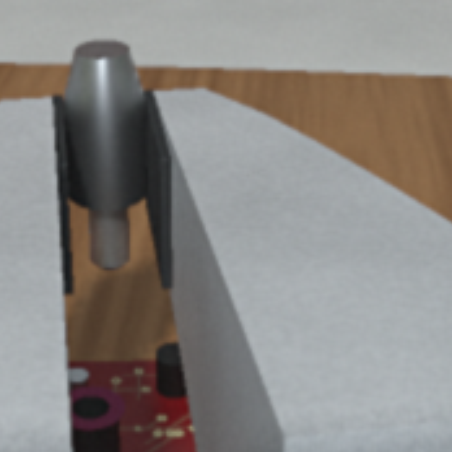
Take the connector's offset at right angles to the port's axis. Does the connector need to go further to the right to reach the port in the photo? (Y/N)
N
